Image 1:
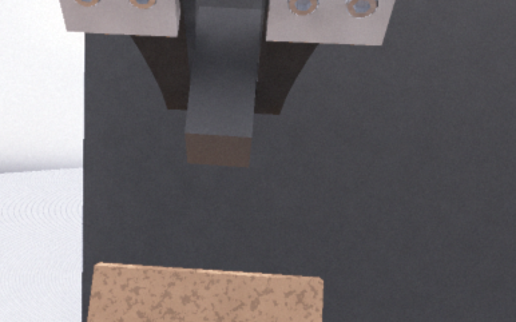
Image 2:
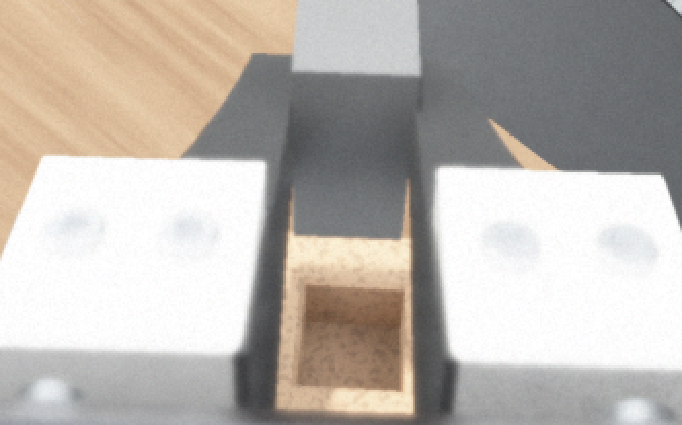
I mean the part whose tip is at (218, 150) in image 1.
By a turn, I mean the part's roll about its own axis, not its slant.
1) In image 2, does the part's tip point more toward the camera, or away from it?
Away
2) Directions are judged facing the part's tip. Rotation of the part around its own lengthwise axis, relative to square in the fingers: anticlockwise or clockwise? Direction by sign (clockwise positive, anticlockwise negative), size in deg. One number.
0
